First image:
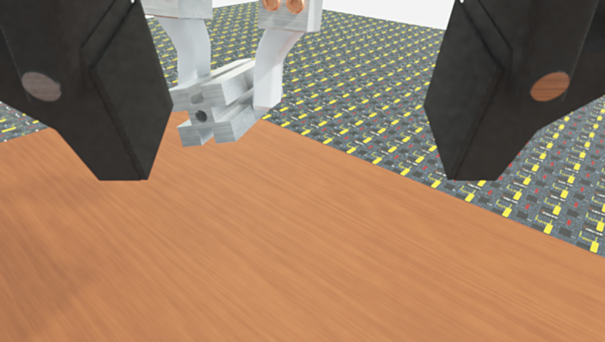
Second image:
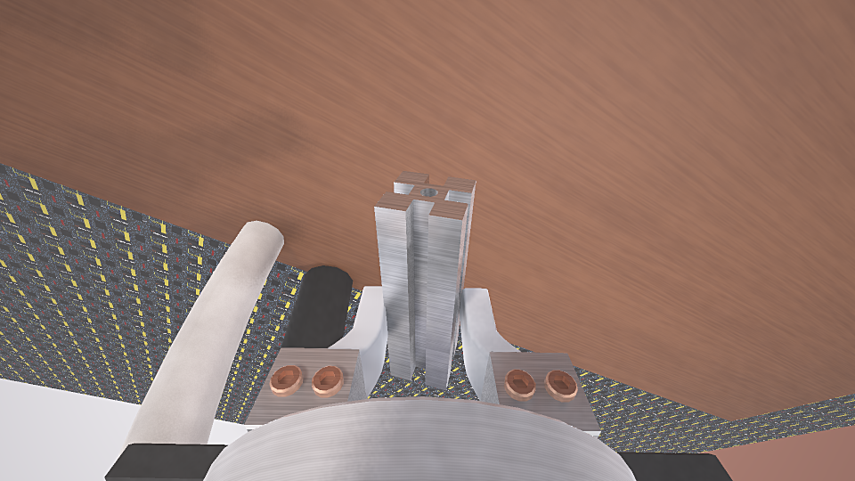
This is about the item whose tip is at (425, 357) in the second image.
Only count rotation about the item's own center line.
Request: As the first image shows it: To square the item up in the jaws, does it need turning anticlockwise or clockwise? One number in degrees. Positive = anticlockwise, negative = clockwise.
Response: -15
